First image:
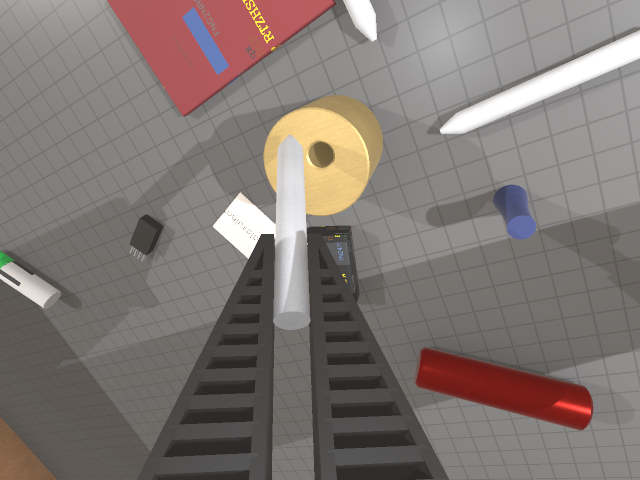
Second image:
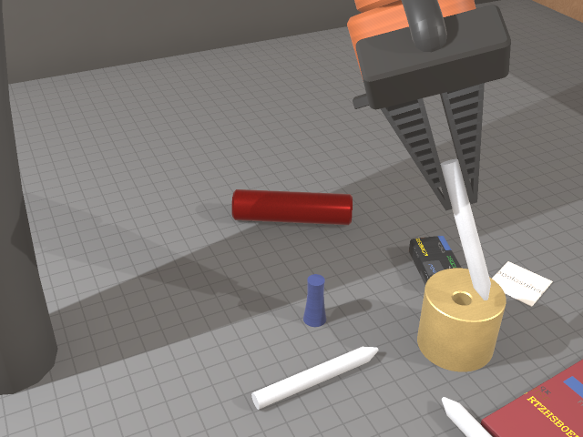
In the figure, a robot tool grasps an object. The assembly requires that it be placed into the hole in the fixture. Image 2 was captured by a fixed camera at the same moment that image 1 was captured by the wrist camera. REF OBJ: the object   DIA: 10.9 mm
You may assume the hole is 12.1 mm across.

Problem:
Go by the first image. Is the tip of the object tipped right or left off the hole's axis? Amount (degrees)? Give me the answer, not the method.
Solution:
18° left
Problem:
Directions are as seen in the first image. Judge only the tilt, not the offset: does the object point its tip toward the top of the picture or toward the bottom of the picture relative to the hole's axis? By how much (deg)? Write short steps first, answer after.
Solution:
Tip at (290, 137)
50 mm back along its center line: (290, 218)
If it were straight, that would be at (240, 169)
The difference has a component of 51.6 px toward the bottom of the picture
At about 2.71 px/mm, that's 51.6 / 2.71 = 19.0 mm
Its back end leans asin(19.0 / 50) = 22° that way, so its tip points toward the top of the picture
Answer: 22° up
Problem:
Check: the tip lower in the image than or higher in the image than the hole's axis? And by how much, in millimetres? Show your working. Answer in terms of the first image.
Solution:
Tip at (290, 137), hole at (320, 155)
Gap along the axis ≈ 7.2 mm
Pushed straight in, it lands at (295, 133)
Its miss has a component of 20.0 px toward the top of the picture
Scale that way ≈ 2.17 px/mm
Offset = 20.0 / 2.17 = 9.2 mm
Answer: 9.2 mm higher
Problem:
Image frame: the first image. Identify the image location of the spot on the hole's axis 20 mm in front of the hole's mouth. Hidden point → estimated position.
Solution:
(307, 167)
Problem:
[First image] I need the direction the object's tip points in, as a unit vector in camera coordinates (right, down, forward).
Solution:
[-0.05, -0.76, 0.65]
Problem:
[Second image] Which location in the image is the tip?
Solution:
(485, 299)
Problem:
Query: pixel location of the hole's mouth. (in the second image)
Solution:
(462, 298)
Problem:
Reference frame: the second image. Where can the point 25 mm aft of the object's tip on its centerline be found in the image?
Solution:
(476, 263)
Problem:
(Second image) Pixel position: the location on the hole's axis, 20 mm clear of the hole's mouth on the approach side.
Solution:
(467, 274)
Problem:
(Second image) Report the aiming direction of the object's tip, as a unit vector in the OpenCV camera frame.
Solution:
[0.30, 0.93, 0.21]
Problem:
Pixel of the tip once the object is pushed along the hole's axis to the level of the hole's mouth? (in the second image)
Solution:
(484, 308)
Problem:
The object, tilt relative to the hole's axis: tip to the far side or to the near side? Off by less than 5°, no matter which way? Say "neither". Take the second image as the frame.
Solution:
Near side
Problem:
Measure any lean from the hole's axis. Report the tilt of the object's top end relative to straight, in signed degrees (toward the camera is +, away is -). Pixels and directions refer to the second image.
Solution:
-16°
